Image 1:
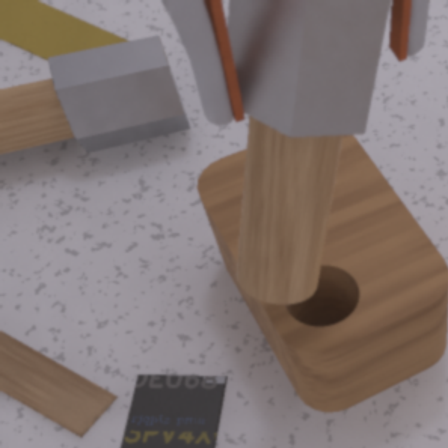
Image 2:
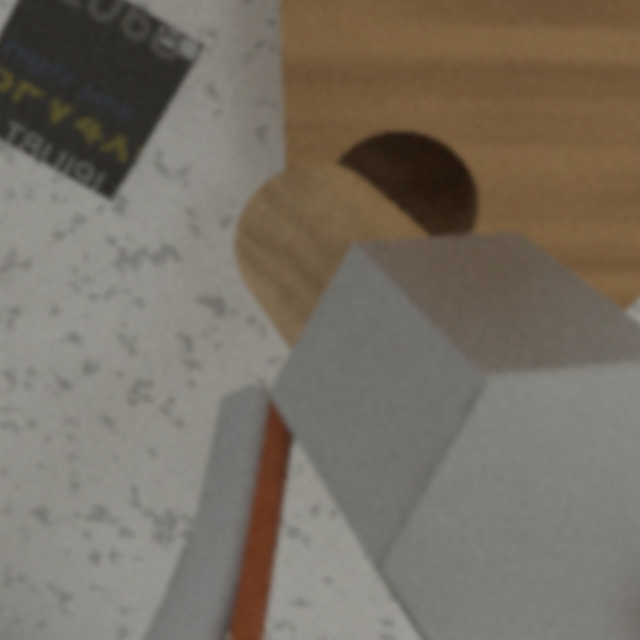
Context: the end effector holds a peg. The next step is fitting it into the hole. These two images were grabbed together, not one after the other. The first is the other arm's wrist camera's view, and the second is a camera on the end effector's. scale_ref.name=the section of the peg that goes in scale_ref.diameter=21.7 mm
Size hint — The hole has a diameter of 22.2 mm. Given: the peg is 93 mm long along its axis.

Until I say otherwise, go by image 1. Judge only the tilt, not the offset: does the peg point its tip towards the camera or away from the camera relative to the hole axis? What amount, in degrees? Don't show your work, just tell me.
12° towards
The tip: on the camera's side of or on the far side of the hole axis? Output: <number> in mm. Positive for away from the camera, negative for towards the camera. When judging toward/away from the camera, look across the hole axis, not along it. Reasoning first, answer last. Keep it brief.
Image 1: tip at [277, 278], hole at [321, 295]
Image 2: tip at [313, 241], hole at [401, 203]
Let g be the gap along the axis, d the offset away from image 1's camera, and s the offset to the right in image 1
s ≈ -11.0 mm
In image 1 it looks 6.7 mm out along the axis: 0.58 g + 0.81 d + 0.03 s = 6.7
In image 2 it looks 6.4 mm out along the axis: 0.38 g - 0.91 d + 0.14 s = 6.4
Solving: g = 15.4 mm, d = -2.3 mm
=> -2.3
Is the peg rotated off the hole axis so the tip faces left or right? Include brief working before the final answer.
Tip at [277, 278]
50 mm back along its center line: [298, 111]
If it were straight, that would be at [239, 142]
The difference has a component of 65.2 px right
At about 4.54 px/mm, that's 65.2 / 4.54 = 14.4 mm
Its tail end leans asin(14.4 / 50) = 17° that way, so its tip points left
=> left
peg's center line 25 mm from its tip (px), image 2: [363, 296]
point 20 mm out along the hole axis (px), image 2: [394, 261]
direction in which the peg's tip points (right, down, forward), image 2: [-0.33, -0.26, 0.91]
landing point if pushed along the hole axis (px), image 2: [323, 198]
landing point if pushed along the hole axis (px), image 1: [286, 309]
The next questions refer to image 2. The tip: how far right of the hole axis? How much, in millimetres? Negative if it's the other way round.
-11.1
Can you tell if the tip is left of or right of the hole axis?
left
